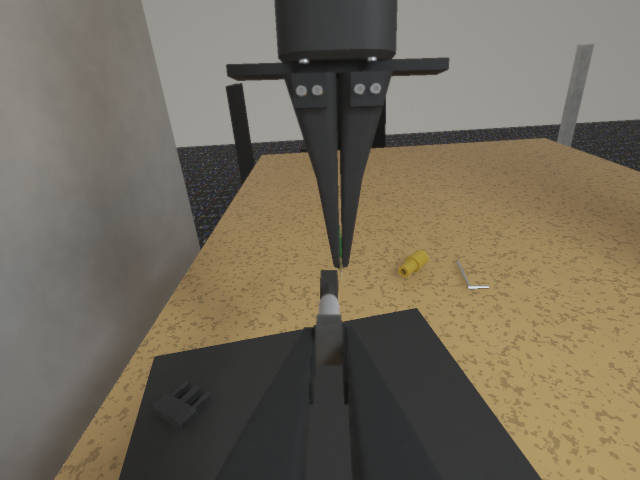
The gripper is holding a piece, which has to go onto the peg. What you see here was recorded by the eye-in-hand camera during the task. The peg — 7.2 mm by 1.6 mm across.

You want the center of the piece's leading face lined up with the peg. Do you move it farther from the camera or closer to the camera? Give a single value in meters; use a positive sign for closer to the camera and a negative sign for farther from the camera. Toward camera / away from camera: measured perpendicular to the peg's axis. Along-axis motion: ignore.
0.0019
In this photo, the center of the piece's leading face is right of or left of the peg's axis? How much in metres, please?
0.0077 m left
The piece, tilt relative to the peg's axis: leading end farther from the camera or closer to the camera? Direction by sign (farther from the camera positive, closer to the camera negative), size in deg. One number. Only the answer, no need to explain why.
1.2
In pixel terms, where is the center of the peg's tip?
[341, 277]
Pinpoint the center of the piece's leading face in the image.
[329, 282]
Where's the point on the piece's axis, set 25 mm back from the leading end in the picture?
[329, 298]
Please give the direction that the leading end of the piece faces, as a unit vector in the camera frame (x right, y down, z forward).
[0.00, -0.23, 0.97]
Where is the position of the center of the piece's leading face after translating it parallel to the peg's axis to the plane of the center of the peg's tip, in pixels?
[329, 281]
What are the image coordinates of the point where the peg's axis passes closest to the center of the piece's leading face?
[342, 278]
